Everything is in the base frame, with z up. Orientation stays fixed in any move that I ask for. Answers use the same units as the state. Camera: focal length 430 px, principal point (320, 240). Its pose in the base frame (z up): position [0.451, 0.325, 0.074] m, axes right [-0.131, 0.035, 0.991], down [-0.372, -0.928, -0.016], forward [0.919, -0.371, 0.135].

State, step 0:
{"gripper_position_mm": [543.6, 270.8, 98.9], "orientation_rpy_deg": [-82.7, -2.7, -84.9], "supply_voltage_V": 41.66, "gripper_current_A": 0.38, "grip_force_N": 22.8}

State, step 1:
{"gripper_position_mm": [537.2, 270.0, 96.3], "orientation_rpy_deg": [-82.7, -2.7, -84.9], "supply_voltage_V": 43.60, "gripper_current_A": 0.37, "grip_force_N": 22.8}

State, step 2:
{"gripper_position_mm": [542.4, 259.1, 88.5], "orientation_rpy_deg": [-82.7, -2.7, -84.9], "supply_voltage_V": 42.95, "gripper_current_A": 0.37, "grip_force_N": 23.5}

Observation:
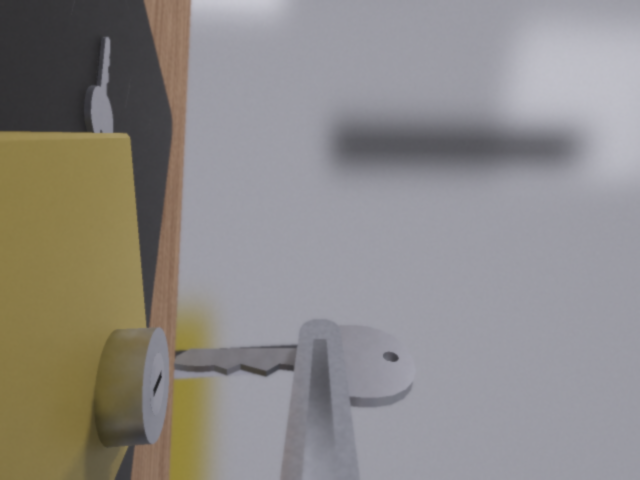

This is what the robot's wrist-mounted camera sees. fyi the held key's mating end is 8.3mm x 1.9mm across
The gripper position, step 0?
[543.6, 270.8, 98.9]

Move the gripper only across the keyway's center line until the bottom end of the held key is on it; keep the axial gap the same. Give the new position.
[544.2, 252.1, 88.5]

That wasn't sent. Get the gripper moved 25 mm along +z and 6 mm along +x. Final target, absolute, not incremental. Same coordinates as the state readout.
[548.4, 259.1, 113.5]

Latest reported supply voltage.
42.95 V
